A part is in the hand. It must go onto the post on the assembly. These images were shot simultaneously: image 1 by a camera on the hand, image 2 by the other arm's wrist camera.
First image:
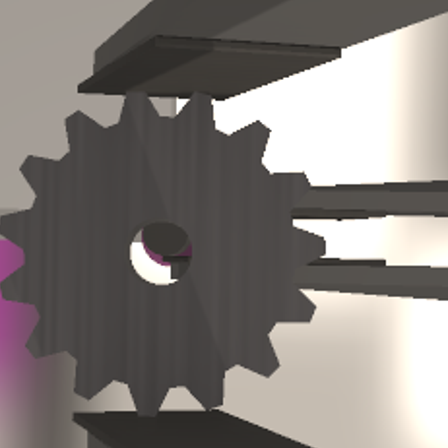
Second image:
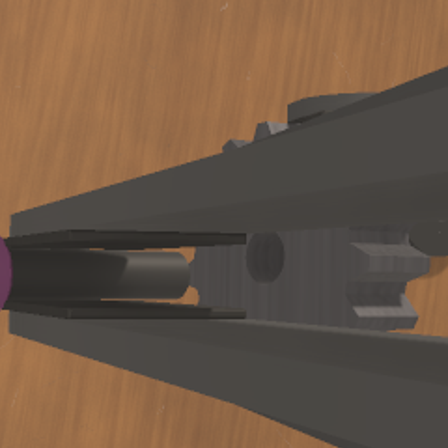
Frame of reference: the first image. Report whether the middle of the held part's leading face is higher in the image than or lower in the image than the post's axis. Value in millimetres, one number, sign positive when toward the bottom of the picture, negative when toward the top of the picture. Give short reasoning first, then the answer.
Leading end at (161, 253), post at (165, 233)
Gap along the axis ≈ 16.1 mm
Pushed straight on, it lands at (166, 253)
Its miss has a component of 20.1 px toward the bottom of the picture
Scale that way ≈ 6.85 px/mm
Offset = 20.1 / 6.85 = 2.9 mm
So: 2.9

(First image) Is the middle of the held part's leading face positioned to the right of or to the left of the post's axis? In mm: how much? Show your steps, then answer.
Leading end at (161, 253), post at (165, 233)
Gap along the axis ≈ 16.1 mm
Pushed straight on, it lands at (166, 253)
Its miss has a component of 1.4 px to the right
Scale that way ≈ 6.87 px/mm
Offset = 1.4 / 6.87 = 0.2 mm
So: Right, 0.2 mm

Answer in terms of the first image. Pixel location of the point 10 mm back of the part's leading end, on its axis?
(158, 252)

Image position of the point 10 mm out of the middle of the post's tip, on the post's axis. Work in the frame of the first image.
(162, 231)

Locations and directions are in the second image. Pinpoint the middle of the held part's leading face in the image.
(264, 256)

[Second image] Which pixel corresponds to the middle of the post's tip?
(175, 275)

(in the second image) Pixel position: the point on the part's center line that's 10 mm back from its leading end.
(315, 258)

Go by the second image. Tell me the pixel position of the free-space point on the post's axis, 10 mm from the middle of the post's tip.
(230, 276)

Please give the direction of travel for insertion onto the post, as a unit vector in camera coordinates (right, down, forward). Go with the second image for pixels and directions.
[-0.87, -0.01, -0.49]

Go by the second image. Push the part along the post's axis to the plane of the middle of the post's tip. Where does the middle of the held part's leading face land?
(176, 254)
